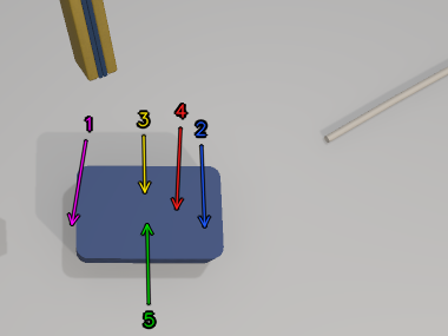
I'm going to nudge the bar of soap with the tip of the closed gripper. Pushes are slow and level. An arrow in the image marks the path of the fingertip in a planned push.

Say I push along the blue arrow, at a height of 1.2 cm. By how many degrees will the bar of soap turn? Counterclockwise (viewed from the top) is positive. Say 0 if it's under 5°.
-36
